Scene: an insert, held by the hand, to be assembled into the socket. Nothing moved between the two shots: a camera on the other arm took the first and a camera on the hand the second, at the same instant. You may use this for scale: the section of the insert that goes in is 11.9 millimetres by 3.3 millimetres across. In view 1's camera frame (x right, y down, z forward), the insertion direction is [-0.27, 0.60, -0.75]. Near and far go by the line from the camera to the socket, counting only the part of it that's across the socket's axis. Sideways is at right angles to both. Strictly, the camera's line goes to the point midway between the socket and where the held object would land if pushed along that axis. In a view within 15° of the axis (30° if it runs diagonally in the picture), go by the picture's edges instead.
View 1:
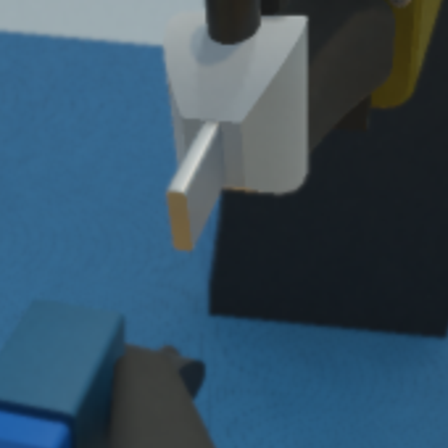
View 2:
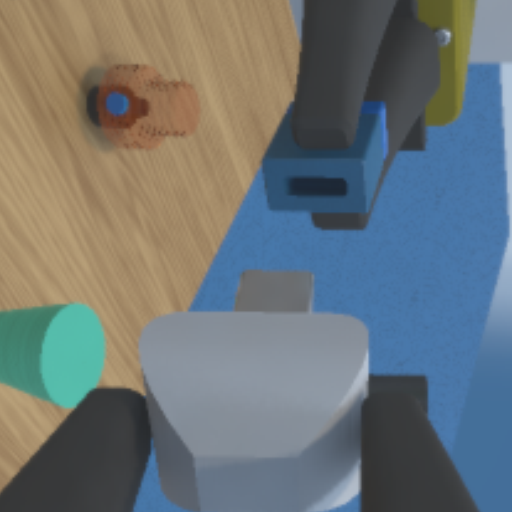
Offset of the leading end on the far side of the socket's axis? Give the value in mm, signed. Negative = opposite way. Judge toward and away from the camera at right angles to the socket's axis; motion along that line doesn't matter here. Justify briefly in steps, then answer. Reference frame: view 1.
View 1: leading end at [179, 221], socket at [81, 369]
View 2: leading end at [277, 278], socket at [315, 186]
Let g be the gap along the axis, d the offset away from view 1's camera, and s the offset to the right in view 1
s ≈ 3.0 mm
In view 1 it looks 26.7 mm out along the axis: 0.68 g - 0.73 d + 0.01 s = 26.7
In view 2 it looks 15.7 mm out along the axis: 0.54 g + 0.62 d - 0.57 s = 15.7
Solving: g = 35.8 mm, d = -3.1 mm
Answer: -3.1

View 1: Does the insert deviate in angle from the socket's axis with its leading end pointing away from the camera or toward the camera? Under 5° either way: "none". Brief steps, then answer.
Leading end at [179, 221]
30 mm back along its center line: [234, 112]
If it were straight, that would be at [220, 137]
The difference has a component of 30.7 px toward the camera
At about 5.39 px/mm, that's 30.7 / 5.39 = 5.7 mm
Its tail end leans asin(5.7 / 30) = 11° that way, so its leading end points away from the camera
Answer: away

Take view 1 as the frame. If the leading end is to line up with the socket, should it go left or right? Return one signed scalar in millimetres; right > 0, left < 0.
-3.0
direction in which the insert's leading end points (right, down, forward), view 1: [-0.34, 0.72, -0.61]
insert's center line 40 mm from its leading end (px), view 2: [254, 442]
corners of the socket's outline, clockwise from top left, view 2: [281, 176], [346, 177], [348, 197], [284, 195]
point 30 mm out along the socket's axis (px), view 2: [278, 277]
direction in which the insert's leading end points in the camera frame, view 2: [0.01, -0.62, 0.78]
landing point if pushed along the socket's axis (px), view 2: [322, 168]
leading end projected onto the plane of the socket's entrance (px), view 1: [111, 363]
